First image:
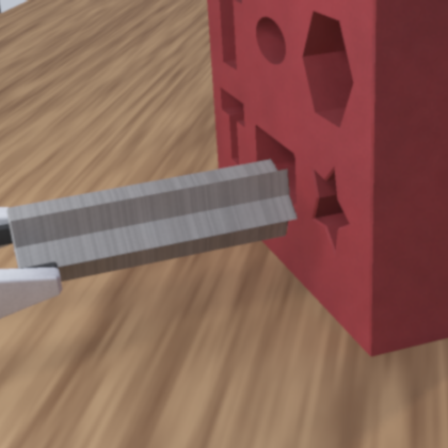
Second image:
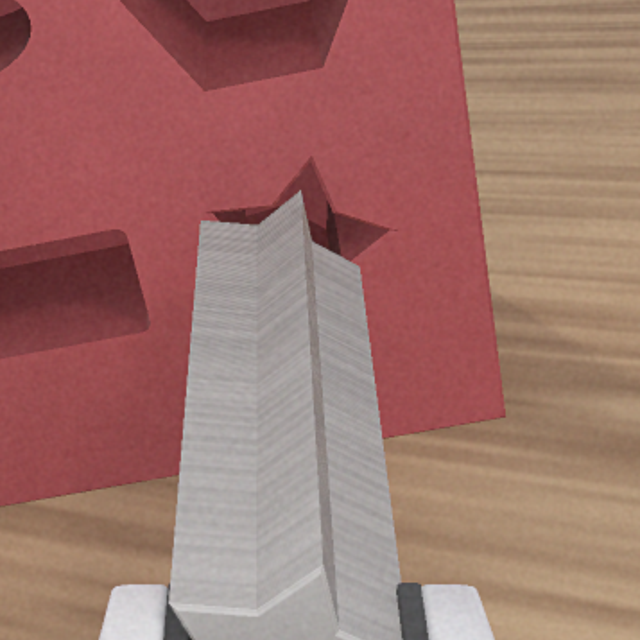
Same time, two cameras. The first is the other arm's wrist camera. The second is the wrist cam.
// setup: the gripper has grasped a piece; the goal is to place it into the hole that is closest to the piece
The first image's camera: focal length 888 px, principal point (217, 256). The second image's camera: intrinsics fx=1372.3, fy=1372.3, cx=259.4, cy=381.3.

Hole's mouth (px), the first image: (327, 206)
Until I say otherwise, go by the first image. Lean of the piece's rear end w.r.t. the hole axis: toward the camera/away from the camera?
Away
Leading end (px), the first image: (283, 196)
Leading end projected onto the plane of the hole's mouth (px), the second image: (269, 227)
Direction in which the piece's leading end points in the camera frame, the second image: [0.00, -0.54, 0.84]
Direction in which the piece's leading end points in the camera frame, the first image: [0.95, -0.20, 0.22]
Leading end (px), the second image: (272, 265)
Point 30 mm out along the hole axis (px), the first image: (231, 225)
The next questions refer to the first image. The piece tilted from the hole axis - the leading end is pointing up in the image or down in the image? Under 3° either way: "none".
none
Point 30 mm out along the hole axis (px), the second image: (309, 351)
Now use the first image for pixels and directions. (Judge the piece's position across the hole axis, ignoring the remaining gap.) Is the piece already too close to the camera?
No
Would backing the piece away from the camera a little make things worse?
Yes
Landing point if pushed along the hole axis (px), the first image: (322, 188)
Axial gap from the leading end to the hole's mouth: 12.5 mm
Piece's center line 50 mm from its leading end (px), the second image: (276, 482)
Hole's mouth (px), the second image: (297, 249)
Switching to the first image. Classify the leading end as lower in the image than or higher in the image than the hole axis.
Higher
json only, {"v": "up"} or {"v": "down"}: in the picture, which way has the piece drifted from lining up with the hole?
{"v": "up"}
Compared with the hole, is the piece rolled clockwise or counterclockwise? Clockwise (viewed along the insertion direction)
Clockwise
